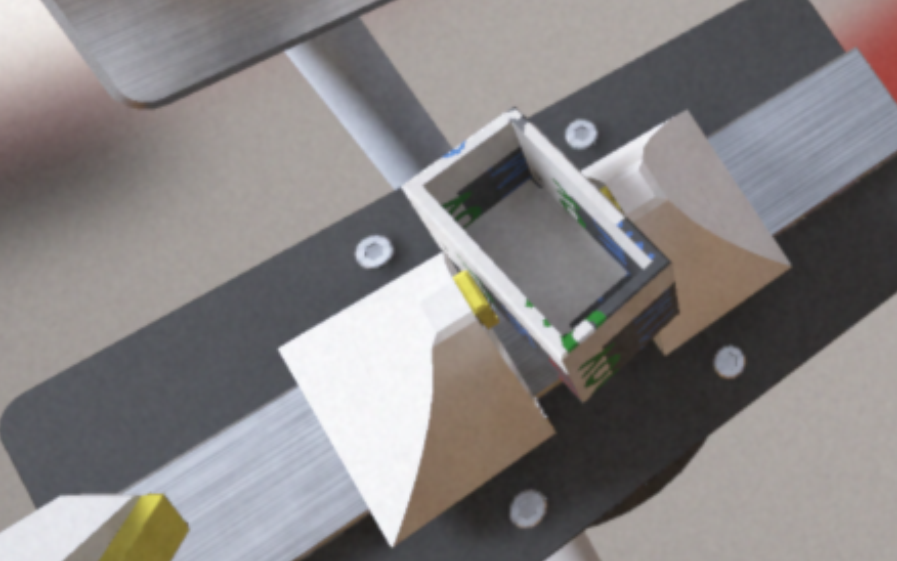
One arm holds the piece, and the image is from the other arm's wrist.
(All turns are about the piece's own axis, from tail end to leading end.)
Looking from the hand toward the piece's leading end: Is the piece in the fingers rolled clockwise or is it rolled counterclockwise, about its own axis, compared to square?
clockwise

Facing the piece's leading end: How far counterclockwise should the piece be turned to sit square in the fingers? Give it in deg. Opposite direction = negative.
-9
